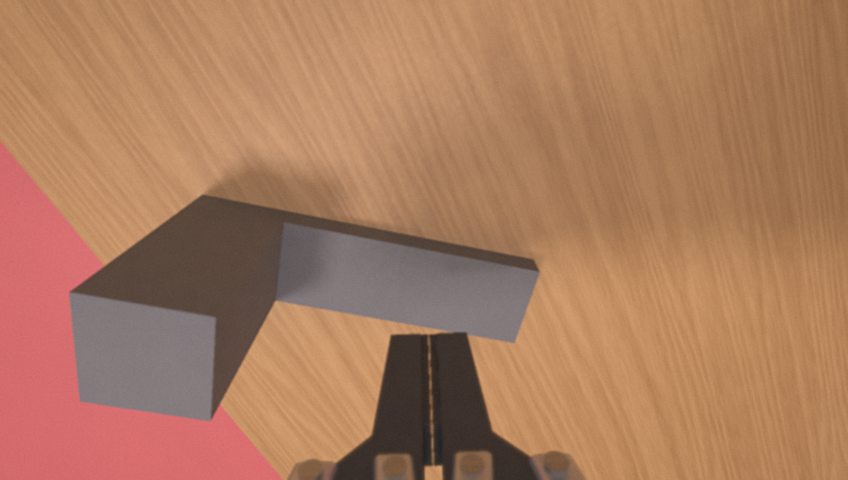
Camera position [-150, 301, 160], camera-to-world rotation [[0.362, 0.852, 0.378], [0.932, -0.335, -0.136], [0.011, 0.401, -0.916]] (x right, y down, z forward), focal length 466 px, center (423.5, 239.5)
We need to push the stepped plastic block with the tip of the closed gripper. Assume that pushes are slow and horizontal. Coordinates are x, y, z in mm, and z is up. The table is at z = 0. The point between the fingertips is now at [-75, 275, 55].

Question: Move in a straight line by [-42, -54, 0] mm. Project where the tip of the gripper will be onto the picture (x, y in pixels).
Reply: [172, 290]

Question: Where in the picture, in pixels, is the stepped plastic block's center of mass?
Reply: [276, 285]

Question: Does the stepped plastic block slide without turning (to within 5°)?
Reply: No.
